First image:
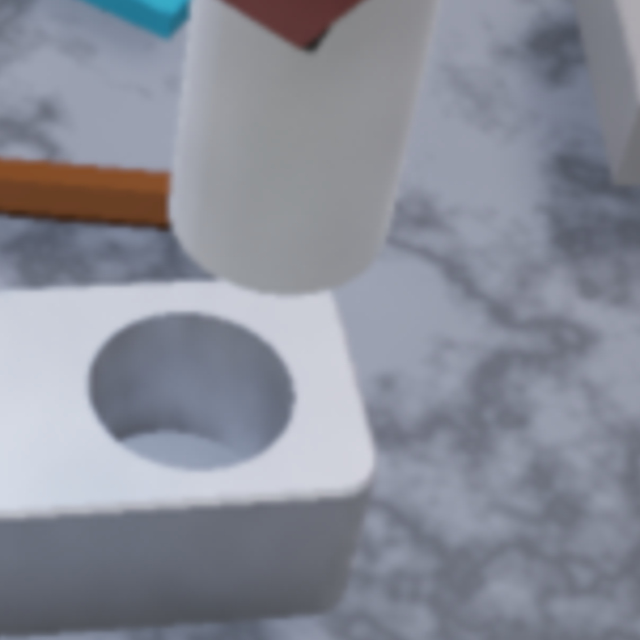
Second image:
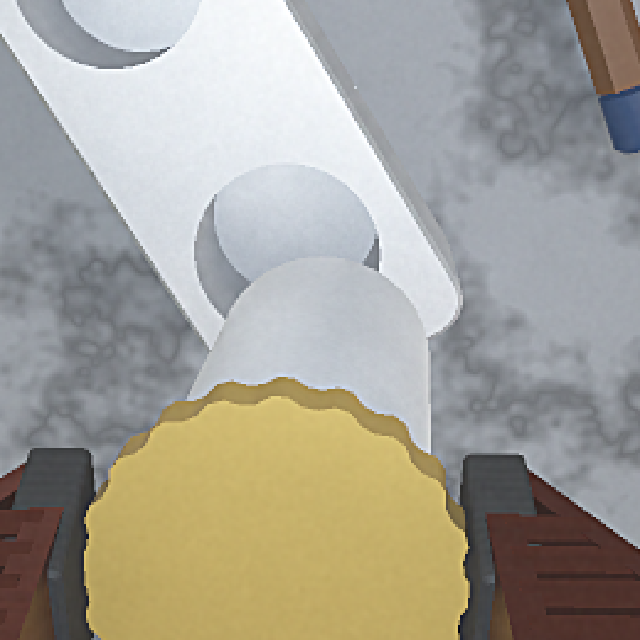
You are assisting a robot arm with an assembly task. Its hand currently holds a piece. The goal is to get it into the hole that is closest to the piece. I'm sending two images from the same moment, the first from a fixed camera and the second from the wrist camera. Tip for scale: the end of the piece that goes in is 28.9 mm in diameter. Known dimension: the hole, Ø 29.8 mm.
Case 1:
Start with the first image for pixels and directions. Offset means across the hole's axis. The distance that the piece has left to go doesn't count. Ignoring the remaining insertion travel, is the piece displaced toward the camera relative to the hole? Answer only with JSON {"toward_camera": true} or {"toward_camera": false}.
{"toward_camera": false}
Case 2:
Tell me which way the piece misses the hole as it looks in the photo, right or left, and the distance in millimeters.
Right, 7.9 millimeters
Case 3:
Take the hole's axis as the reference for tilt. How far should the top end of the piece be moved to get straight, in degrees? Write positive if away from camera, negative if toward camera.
+3°
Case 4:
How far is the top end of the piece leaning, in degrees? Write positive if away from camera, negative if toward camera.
-3°
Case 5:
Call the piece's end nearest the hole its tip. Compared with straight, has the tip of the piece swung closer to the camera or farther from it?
farther
